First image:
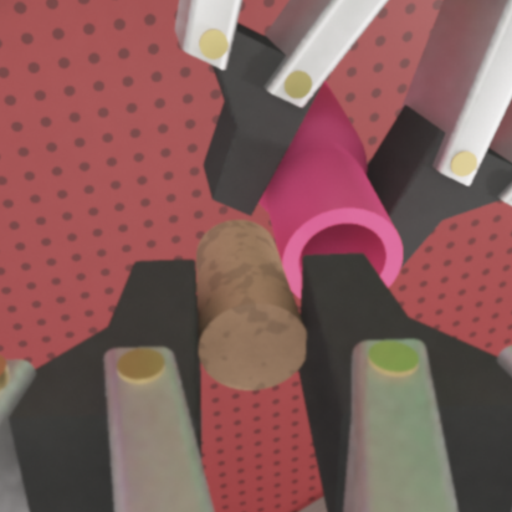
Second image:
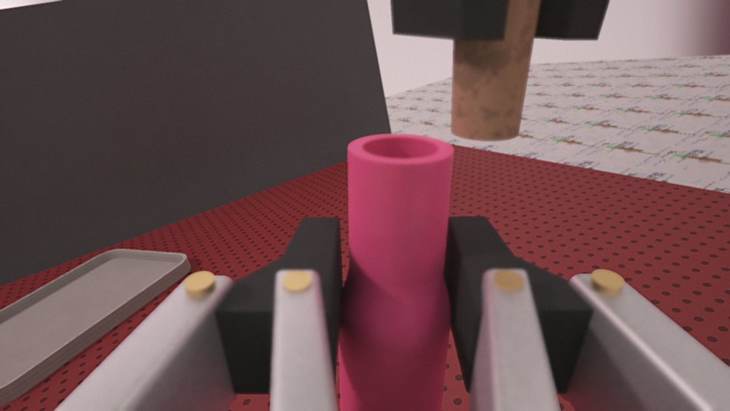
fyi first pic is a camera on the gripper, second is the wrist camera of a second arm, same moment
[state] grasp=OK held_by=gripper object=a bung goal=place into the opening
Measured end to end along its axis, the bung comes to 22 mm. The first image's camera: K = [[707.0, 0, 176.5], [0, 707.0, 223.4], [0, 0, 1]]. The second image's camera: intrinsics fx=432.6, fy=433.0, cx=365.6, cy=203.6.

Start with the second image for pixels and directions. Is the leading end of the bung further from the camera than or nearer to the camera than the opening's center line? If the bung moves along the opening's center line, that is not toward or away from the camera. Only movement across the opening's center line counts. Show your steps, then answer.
The second image: tip at [484, 132], opening at [400, 147]
The first image: tip at [236, 254], opening at [342, 261]
Let g be the gap along the axis, d the offset away from the second image's camera, and s the offset to the right in the second image
s ≈ 14.8 mm
In the second image it looks 3.2 mm out along the axis: 0.96 g + 0.28 d - 0.03 s = 3.2
In the first image it looks -14.5 mm across the axis (right is positive): -0.86 d - 0.51 s = -14.5
Solving: g = 1.4 mm, d = 8.1 mm
Answer: Further
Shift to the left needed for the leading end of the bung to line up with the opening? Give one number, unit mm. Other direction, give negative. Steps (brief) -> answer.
Tip at [484, 132], opening at [400, 147]
Gap along the axis ≈ 1.4 mm
Pushed straight in, it lands at [483, 139]
Its miss has a component of 82.0 px to the right
Scale that way ≈ 5.56 px/mm
Offset = 82.0 / 5.56 = 14.7 mm
Answer: 14.7
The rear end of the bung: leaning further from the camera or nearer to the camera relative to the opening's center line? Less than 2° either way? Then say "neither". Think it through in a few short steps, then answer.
Tip at [484, 132]
10 mm back along its center line: [489, 76]
If it were straight, that would be at [490, 76]
The difference has a component of 0.1 px nearer to the camera
At about 0.85 px/mm, that's 0.1 / 0.85 = 0.1 mm
Its rear end leans asin(0.1 / 10) = 1° that way, so its tip points further from the camera
Answer: neither
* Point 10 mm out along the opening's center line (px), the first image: [356, 297]
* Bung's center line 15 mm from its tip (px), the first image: [247, 313]
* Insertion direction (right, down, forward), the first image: [0.00, -0.48, 0.88]
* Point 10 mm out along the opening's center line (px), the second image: [402, 89]
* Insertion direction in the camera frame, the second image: [-0.01, 0.92, 0.40]
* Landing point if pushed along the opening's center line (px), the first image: [235, 249]
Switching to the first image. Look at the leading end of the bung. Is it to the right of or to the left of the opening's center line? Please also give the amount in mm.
Left, 15.4 mm
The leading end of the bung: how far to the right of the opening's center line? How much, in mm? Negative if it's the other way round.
-15.4
